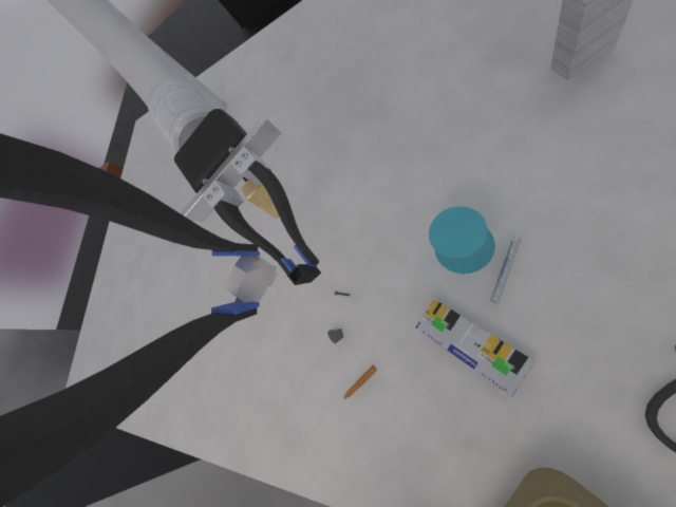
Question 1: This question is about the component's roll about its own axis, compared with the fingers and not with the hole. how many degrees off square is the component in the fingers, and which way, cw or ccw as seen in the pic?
28° cw
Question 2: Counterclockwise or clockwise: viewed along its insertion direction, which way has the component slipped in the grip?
It has slipped clockwise in the grip.
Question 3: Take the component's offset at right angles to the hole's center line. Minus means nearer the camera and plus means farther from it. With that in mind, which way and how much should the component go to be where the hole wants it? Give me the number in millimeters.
-2 mm
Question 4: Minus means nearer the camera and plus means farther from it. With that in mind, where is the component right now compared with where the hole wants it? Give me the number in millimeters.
+2 mm
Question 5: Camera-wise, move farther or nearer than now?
Nearer
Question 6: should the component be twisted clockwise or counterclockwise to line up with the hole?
clockwise
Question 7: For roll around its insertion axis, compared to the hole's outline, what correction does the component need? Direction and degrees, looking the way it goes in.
Clockwise 19°
